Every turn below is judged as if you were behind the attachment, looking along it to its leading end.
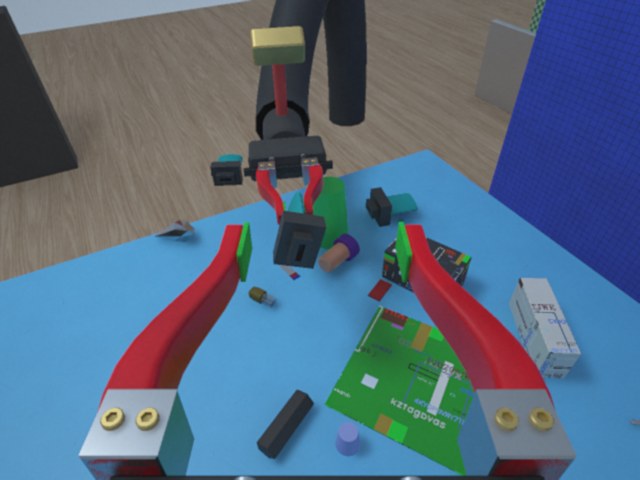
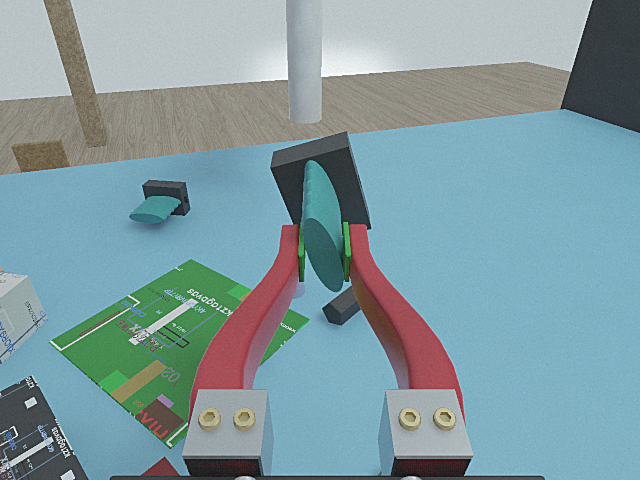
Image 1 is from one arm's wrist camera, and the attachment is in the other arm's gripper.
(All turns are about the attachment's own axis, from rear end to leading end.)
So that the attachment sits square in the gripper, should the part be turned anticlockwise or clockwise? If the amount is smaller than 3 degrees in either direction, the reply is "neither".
clockwise
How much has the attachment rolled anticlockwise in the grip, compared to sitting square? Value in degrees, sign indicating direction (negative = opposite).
17
